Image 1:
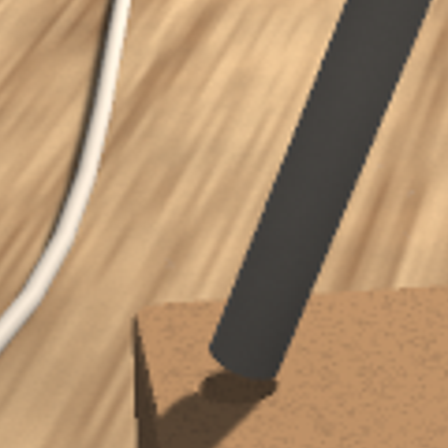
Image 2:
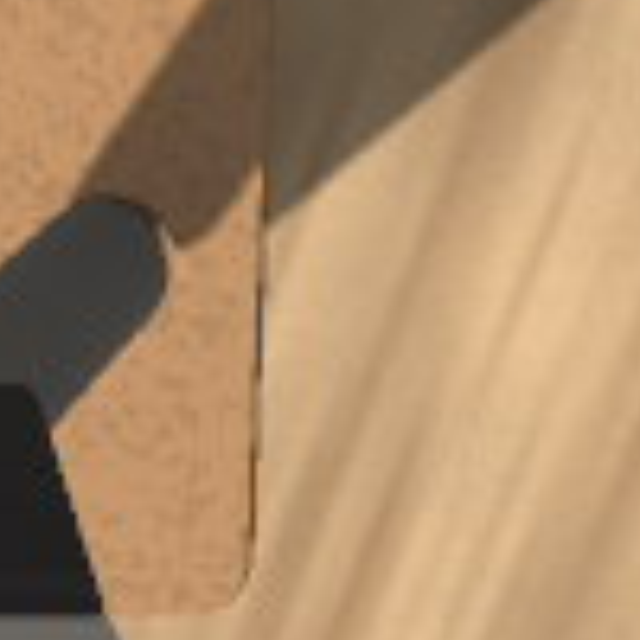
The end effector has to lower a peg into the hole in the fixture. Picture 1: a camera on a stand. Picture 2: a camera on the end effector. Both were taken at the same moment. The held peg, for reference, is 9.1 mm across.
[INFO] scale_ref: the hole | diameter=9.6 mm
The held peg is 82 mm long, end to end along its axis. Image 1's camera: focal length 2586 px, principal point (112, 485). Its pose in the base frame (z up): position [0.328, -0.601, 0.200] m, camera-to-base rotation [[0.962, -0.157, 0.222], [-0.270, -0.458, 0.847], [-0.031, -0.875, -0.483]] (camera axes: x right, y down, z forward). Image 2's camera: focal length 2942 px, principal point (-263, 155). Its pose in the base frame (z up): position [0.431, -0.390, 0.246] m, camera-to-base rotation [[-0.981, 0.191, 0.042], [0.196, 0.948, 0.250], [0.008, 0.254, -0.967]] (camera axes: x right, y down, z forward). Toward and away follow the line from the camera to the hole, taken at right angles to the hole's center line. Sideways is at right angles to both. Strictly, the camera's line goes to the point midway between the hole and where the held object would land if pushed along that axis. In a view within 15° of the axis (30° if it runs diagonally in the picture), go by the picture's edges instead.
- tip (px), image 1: (243, 359)
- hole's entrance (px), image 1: (236, 385)
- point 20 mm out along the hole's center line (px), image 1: (234, 236)
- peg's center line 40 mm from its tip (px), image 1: (361, 69)
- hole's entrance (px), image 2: (104, 266)
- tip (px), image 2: (99, 269)
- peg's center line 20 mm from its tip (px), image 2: (26, 341)
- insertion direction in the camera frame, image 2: [-0.01, -0.25, 0.97]
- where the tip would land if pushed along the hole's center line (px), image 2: (92, 252)
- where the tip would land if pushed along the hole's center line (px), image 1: (244, 388)

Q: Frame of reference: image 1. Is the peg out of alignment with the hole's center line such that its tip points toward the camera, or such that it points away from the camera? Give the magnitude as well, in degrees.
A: away, 1°

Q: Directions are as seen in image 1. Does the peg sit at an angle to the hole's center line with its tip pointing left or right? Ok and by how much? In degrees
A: left, 20°

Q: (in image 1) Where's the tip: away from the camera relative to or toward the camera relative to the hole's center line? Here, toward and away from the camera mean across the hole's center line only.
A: toward
